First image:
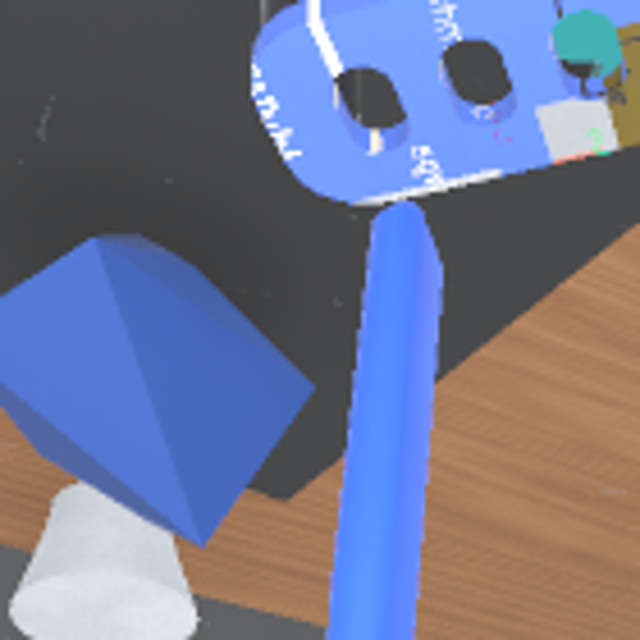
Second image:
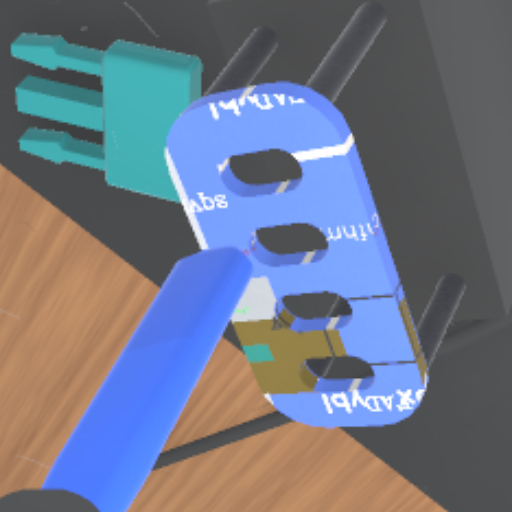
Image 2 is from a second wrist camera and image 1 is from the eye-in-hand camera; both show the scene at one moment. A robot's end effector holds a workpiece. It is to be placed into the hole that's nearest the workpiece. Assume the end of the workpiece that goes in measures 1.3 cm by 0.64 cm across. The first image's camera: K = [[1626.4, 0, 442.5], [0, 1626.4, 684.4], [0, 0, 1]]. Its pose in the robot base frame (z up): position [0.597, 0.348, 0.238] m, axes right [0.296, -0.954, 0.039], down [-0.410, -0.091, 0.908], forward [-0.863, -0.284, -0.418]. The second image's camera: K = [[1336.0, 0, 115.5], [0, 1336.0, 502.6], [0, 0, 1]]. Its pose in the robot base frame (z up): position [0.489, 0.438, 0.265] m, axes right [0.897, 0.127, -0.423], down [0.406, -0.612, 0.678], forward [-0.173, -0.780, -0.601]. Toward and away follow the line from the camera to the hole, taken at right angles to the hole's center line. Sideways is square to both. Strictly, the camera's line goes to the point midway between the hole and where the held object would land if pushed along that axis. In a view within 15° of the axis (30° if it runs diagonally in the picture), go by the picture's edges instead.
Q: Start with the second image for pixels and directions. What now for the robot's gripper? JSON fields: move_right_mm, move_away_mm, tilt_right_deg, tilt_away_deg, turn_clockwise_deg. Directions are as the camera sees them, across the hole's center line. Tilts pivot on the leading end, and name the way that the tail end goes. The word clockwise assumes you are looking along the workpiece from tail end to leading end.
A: {"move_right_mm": -2.1, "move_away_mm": -3.7, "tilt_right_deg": -2, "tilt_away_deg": 8, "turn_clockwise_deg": 0}
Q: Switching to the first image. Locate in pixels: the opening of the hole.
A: (371, 110)
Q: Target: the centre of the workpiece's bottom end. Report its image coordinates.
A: (410, 225)
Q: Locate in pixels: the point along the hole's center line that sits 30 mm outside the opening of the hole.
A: (376, 310)
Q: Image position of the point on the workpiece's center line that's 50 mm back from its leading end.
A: (376, 575)
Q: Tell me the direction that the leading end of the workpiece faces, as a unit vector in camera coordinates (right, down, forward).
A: [0.06, -0.86, 0.51]
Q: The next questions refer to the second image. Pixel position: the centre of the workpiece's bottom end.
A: (220, 259)
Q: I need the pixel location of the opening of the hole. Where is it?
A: (260, 173)
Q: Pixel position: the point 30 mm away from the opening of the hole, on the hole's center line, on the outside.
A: (187, 282)
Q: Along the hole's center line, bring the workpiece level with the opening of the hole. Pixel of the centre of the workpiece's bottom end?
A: (261, 196)
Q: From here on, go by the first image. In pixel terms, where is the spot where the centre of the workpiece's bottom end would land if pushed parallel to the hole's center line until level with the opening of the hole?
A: (406, 110)
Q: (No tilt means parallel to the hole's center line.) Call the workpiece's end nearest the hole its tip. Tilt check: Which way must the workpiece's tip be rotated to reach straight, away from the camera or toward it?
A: The tip must be rotated 6° toward the camera.
